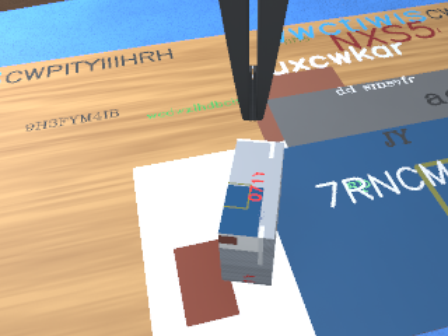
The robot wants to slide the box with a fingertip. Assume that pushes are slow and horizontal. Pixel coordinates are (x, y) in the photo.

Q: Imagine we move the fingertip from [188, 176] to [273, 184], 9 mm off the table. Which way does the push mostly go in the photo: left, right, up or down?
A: right

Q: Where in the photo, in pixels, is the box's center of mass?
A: [253, 209]

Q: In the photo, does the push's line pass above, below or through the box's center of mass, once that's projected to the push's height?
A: Above it

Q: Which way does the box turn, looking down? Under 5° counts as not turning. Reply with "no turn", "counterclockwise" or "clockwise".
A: clockwise
